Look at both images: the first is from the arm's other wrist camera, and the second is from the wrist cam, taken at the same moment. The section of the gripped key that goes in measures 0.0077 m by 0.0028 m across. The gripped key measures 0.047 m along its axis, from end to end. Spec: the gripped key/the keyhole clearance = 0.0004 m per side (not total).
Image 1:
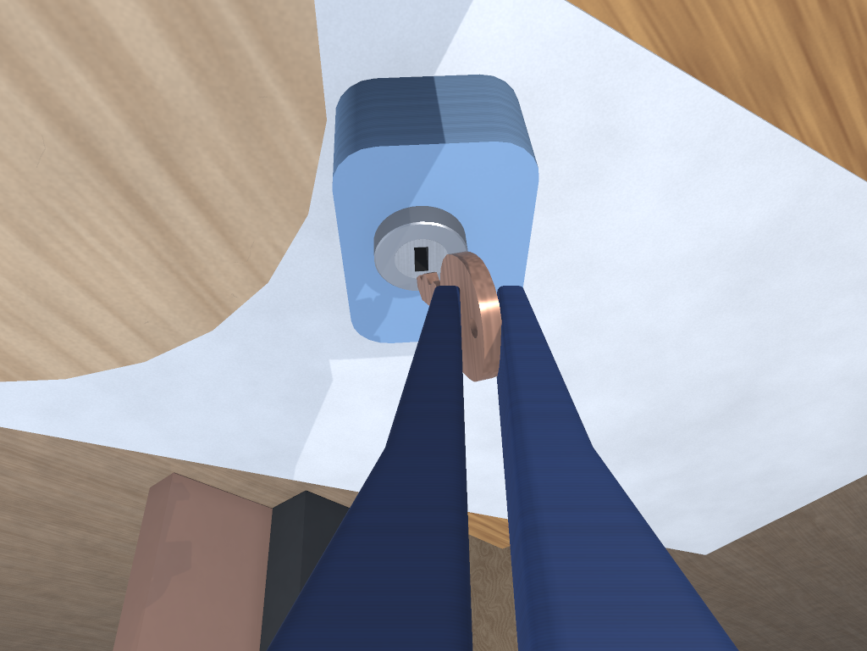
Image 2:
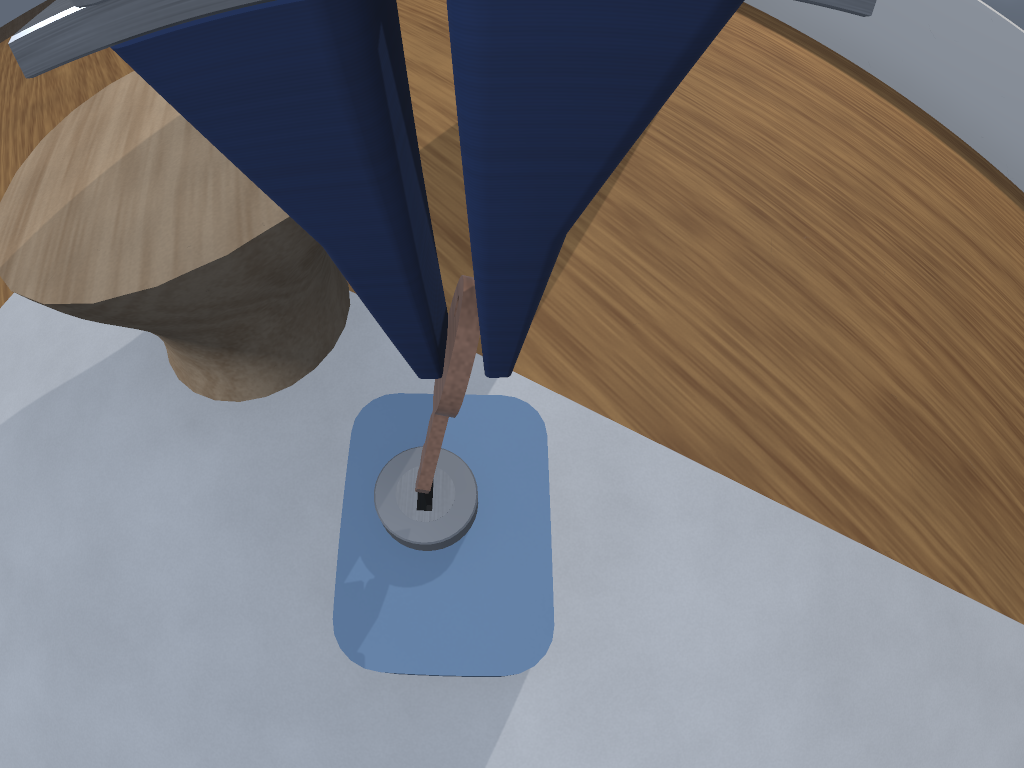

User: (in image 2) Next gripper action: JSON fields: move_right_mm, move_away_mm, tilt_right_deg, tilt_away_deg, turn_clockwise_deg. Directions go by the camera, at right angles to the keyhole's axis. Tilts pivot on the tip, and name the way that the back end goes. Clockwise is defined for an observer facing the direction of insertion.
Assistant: {"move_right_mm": 0.6, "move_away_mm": 1.2, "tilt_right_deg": -22, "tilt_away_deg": -28, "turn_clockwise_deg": 0}
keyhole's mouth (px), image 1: [421, 259]
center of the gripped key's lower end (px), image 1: [422, 281]
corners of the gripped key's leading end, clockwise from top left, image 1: [416, 277], [427, 275], [428, 284], [417, 286]
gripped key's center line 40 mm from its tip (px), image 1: [479, 323]
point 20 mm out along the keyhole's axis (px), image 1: [426, 318]
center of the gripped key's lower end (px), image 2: [421, 489]
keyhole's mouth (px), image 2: [425, 493]
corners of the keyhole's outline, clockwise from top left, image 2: [418, 475], [433, 476], [432, 511], [416, 510]
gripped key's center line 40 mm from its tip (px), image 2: [464, 318]
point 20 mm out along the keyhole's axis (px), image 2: [416, 459]
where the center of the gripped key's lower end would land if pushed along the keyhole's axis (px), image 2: [424, 498]
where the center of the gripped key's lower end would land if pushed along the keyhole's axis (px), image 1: [420, 263]
